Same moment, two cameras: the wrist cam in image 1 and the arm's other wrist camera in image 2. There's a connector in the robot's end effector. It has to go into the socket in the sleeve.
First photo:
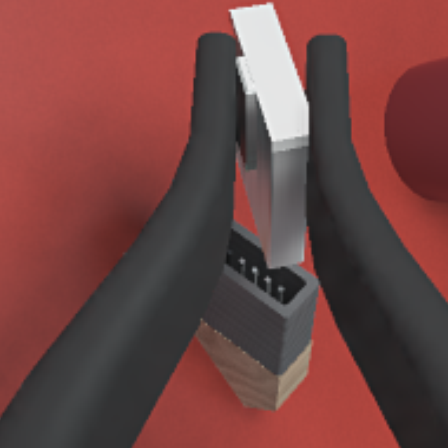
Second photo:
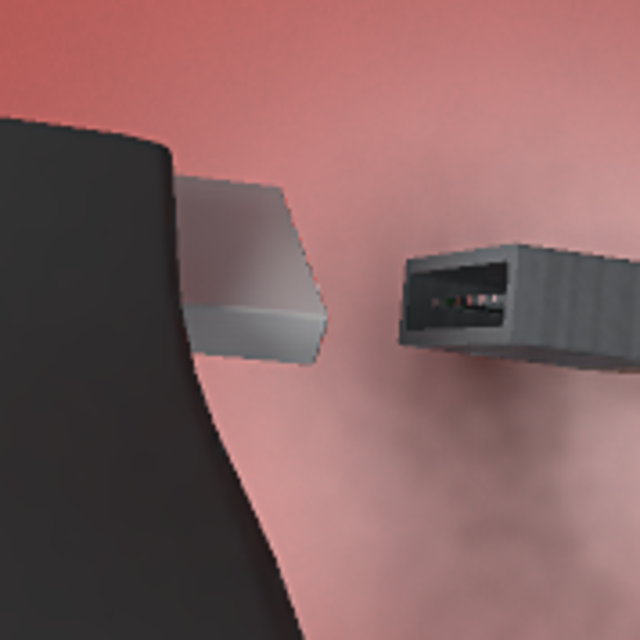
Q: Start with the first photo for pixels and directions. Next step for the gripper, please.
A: Swing the connector's rear end 2 degrees right, pivoting on its leading end. Roll it 37 degrees counterclockwise, as seen from its rear end. Move the connector 3.2 mm left and 2.2 mm away from the camera. Then slide it straight in.
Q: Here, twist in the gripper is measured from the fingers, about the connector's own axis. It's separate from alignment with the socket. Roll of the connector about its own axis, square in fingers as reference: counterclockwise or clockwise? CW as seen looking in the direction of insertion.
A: counterclockwise
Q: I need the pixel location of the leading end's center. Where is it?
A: [268, 206]
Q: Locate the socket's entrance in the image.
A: [242, 255]
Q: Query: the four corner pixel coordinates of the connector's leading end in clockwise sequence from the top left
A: [234, 153], [267, 146], [304, 263], [268, 270]
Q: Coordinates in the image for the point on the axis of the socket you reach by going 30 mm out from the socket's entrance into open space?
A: [250, 128]
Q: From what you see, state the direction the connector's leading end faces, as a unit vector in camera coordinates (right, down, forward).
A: [-0.05, 0.67, 0.74]
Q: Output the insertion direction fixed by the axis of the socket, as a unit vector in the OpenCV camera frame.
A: [-0.09, 0.67, 0.73]
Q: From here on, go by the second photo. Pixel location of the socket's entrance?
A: [453, 297]
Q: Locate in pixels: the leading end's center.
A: [297, 271]
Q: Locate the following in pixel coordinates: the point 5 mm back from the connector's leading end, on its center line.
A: [241, 265]
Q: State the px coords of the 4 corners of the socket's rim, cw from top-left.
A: [410, 273], [509, 260], [504, 326], [404, 330]
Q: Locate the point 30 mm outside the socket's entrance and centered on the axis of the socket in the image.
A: [129, 253]
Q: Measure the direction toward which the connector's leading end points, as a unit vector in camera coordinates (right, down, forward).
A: [0.97, 0.11, 0.20]
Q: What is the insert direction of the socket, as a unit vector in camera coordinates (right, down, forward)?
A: [0.96, 0.14, 0.23]
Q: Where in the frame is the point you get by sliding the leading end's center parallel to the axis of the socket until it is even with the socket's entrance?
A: [472, 296]
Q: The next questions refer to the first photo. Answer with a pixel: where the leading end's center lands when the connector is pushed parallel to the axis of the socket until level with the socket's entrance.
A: [262, 269]
